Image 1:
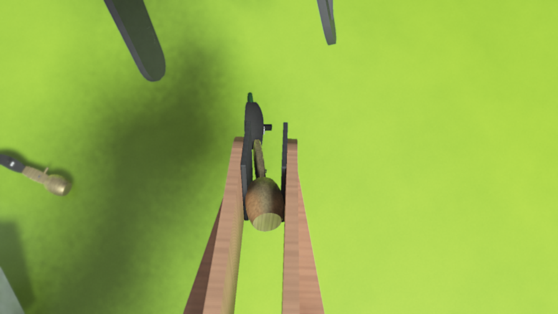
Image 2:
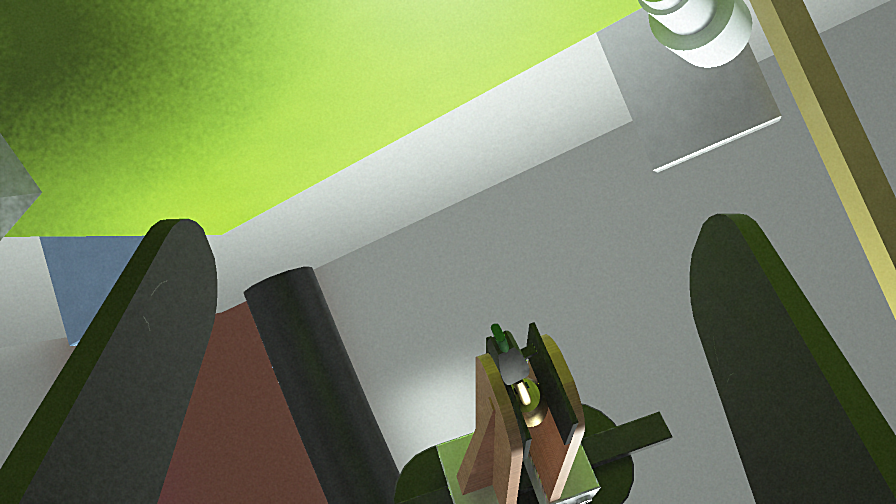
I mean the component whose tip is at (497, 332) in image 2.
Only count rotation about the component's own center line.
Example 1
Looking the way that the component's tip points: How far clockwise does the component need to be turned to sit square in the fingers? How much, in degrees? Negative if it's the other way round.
-5

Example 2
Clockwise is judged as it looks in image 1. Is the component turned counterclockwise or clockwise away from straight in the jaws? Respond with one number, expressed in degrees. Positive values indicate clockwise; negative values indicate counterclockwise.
5
